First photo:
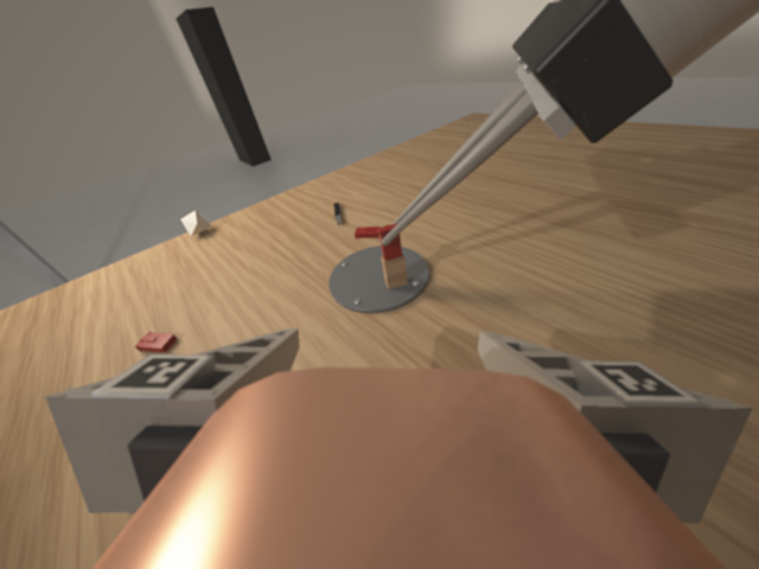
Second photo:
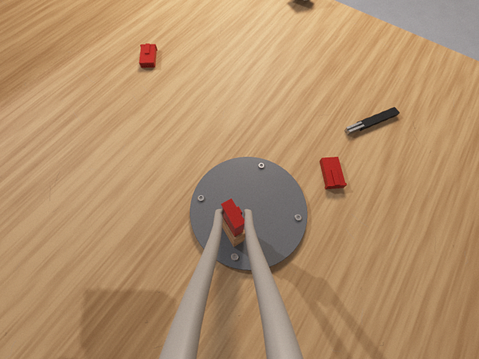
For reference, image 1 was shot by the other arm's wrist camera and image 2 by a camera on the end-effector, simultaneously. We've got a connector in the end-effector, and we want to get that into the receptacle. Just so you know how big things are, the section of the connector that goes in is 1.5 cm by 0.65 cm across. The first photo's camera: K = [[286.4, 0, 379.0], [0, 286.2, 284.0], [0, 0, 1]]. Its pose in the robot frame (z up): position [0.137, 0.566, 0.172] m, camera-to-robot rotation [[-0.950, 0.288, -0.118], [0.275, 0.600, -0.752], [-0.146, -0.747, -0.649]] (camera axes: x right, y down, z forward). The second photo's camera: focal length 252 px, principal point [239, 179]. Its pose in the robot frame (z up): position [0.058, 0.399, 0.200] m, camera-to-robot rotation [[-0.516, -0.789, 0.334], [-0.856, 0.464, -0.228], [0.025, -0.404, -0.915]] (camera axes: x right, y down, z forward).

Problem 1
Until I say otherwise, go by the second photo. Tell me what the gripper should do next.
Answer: It's lined up and straight, so push it straight in.

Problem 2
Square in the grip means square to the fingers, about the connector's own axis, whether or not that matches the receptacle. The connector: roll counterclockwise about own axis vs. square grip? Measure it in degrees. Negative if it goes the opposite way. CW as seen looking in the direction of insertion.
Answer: 30
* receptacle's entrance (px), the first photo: [392, 256]
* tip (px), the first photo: [392, 256]
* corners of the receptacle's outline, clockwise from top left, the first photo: [382, 257], [400, 252], [402, 256], [385, 261]
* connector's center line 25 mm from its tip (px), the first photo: [389, 230]
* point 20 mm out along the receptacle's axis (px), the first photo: [389, 236]
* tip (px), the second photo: [233, 224]
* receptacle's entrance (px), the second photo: [233, 224]
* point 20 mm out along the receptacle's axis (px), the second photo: [233, 216]
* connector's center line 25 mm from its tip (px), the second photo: [233, 214]
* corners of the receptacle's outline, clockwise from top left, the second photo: [223, 217], [231, 212], [243, 231], [234, 237]
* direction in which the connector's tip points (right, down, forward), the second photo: [-0.03, 0.40, 0.91]
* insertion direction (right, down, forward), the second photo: [-0.03, 0.40, 0.91]
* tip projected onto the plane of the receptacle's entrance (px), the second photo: [233, 224]
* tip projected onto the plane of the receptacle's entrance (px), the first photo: [392, 256]
